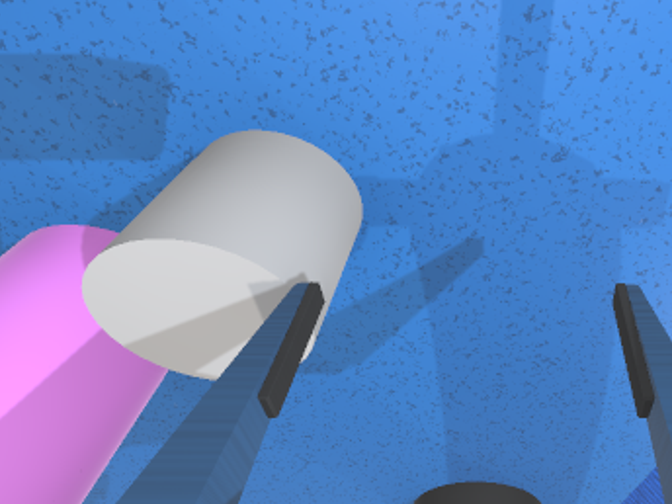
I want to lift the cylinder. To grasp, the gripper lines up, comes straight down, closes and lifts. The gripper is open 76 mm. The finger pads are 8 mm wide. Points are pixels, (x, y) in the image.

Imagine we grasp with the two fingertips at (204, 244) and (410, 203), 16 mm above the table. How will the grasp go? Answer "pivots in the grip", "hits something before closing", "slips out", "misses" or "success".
hits something before closing
